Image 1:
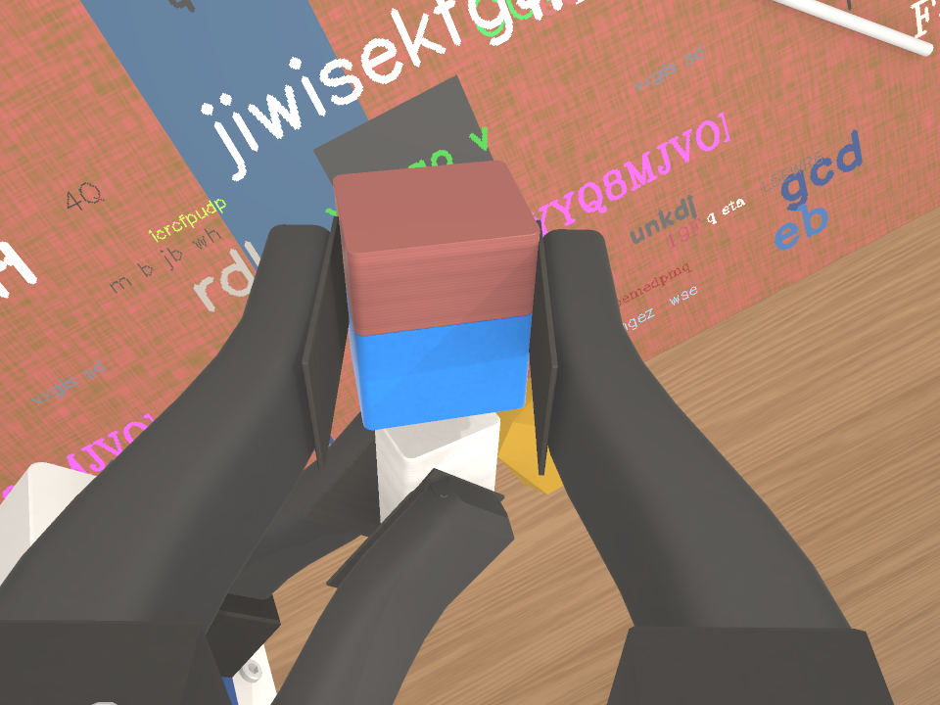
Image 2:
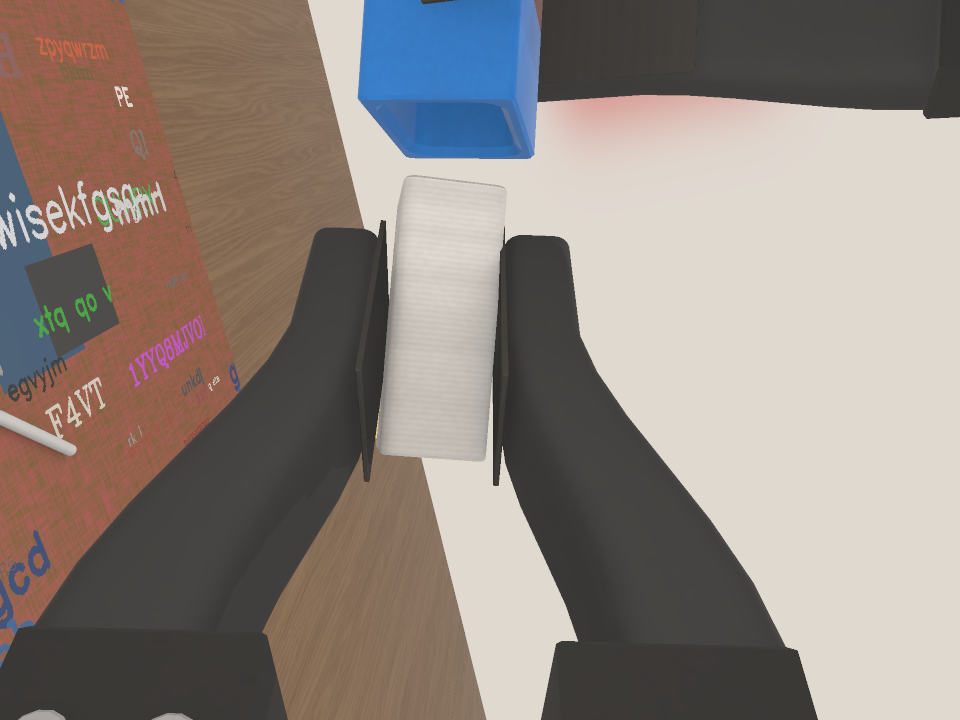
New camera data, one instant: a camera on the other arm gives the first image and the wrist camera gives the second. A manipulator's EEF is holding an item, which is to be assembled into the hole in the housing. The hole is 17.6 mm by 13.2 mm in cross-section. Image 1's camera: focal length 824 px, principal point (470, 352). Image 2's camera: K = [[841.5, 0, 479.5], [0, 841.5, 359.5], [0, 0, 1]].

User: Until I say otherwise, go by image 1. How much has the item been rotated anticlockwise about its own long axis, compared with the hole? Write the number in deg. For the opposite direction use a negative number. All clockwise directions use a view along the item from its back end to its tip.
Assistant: -18
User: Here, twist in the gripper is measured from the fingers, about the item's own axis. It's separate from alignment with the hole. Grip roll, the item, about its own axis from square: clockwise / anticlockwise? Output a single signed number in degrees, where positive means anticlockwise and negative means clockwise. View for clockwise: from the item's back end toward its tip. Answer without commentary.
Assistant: -7
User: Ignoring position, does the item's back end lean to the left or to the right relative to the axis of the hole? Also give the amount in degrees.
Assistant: left, 1°
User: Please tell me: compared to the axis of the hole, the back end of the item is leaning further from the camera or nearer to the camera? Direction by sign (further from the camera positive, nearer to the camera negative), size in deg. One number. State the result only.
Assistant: 1
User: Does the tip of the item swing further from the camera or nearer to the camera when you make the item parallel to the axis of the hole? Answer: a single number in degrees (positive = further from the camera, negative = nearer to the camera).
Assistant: 1
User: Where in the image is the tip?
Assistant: (437, 415)
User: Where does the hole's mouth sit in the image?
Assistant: (435, 377)
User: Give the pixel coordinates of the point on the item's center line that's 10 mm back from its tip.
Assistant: (436, 459)
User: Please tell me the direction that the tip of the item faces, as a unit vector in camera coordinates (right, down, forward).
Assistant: [0.04, -0.74, -0.67]
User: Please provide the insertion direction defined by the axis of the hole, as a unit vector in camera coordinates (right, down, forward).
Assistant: [0.02, -0.75, -0.66]
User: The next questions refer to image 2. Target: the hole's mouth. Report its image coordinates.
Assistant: (453, 132)
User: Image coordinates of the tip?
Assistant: (449, 197)
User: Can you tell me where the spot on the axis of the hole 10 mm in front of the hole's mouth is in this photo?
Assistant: (448, 213)
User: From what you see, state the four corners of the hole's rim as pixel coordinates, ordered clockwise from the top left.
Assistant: (379, 105), (496, 105), (516, 154), (417, 154)
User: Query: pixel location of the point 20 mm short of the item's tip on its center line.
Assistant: (435, 361)
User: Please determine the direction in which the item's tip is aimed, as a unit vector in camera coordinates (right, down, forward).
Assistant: [0.08, -0.99, 0.07]
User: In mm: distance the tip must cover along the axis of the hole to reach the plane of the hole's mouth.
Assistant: 8 mm
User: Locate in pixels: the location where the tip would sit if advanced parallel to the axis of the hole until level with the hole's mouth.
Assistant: (453, 132)
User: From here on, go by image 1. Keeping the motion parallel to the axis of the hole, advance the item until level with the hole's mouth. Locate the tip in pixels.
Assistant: (436, 376)
